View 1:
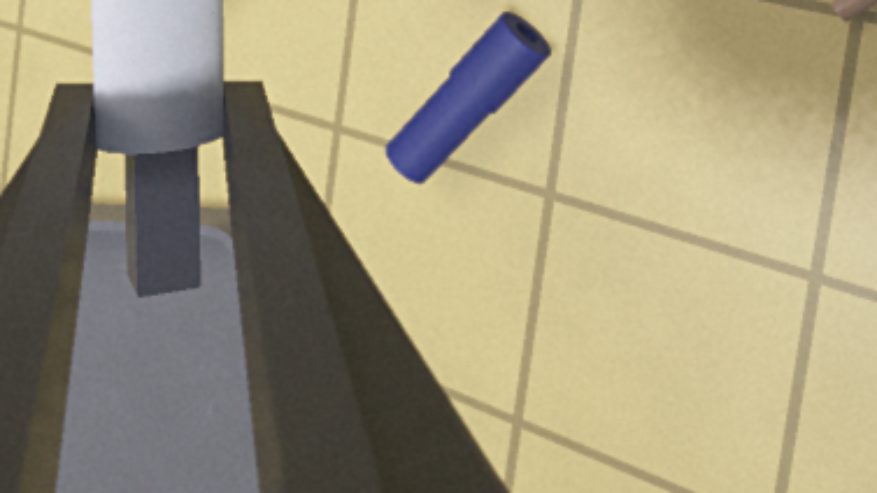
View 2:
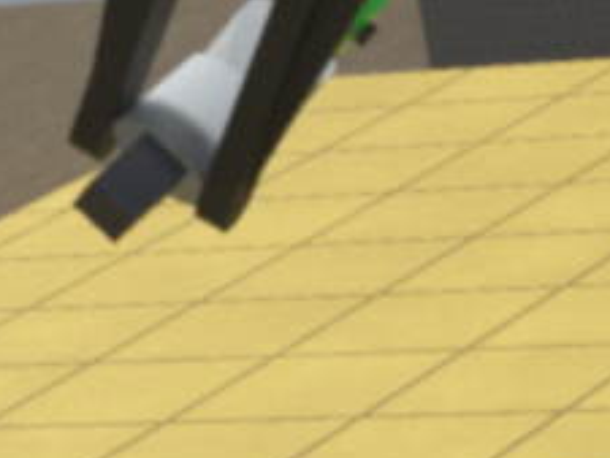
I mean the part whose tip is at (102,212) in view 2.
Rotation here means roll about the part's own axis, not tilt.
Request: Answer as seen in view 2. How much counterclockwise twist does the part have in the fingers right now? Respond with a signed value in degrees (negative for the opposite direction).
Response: -16

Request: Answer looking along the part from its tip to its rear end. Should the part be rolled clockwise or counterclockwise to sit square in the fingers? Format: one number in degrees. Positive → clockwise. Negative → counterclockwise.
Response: -16

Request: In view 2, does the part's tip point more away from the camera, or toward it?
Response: Toward

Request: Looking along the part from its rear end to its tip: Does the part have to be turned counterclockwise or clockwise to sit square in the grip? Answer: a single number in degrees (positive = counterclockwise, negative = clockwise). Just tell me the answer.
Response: -16

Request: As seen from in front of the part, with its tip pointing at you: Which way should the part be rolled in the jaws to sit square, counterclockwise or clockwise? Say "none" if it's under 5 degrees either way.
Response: Counterclockwise
